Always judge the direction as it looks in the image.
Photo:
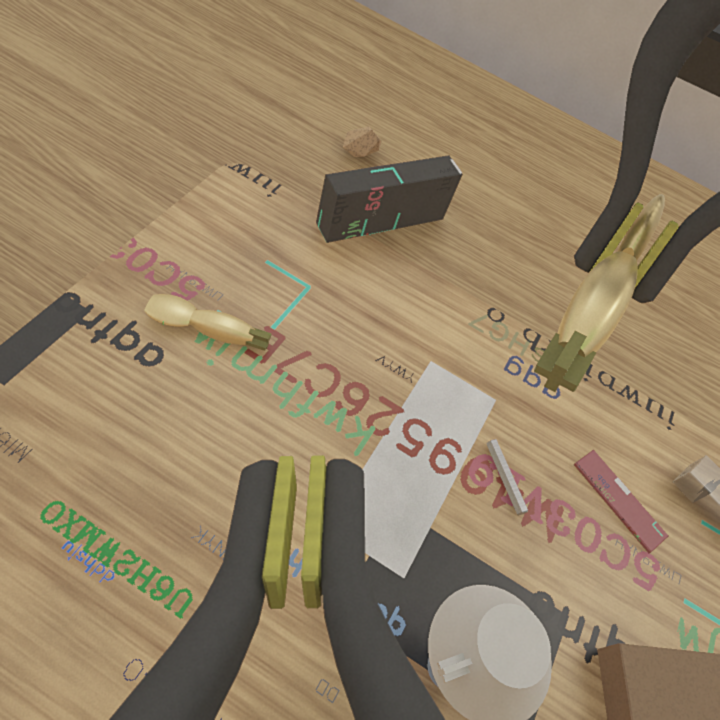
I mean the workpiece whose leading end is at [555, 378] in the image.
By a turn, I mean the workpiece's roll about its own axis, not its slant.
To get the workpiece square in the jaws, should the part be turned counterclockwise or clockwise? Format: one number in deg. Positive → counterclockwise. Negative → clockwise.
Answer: -6
